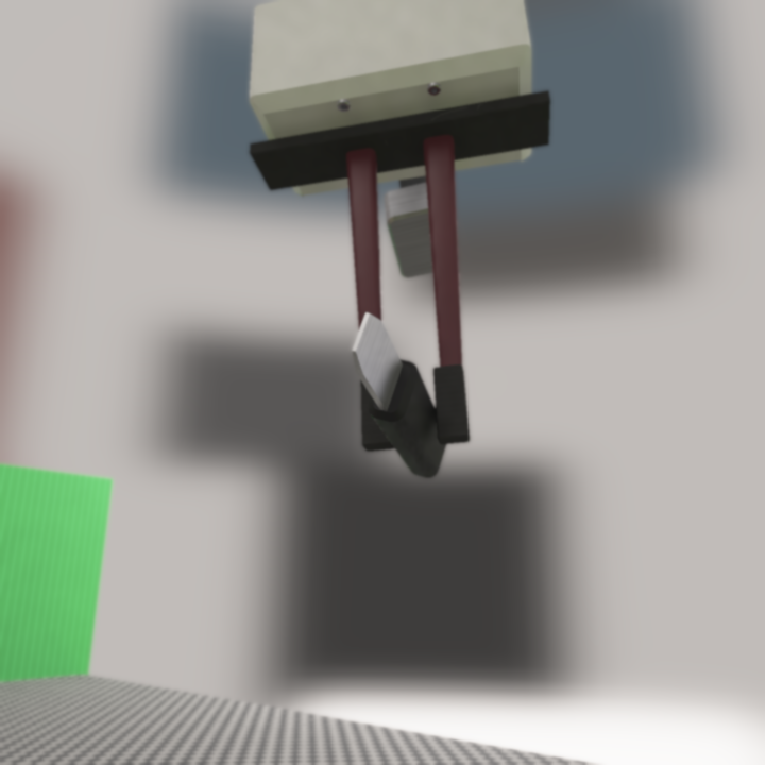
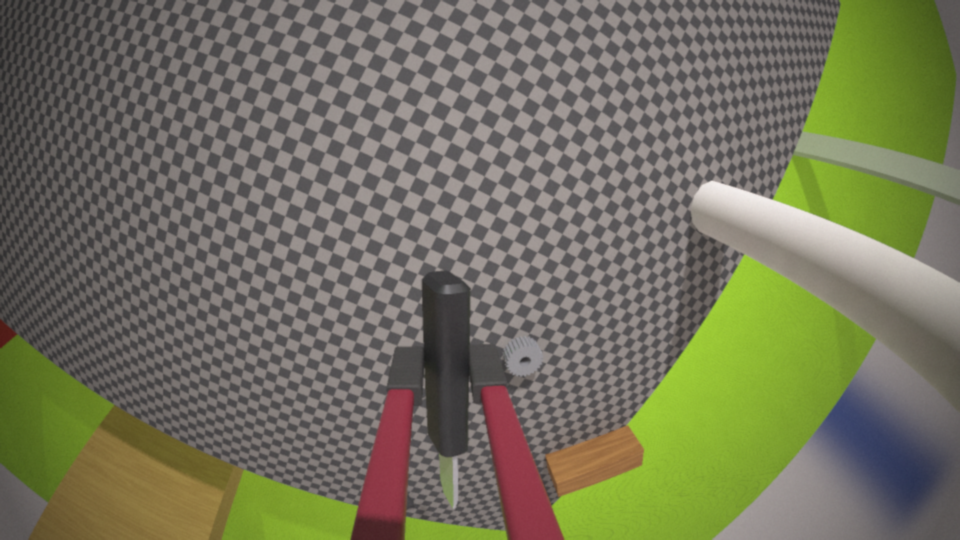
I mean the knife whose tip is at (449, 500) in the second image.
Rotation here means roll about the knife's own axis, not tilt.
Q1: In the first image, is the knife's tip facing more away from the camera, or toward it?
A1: Toward
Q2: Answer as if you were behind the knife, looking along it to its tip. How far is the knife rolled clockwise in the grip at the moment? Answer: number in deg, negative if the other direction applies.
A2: -21
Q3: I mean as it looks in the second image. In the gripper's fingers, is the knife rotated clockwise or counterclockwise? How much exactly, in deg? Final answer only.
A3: Counterclockwise, 21 degrees
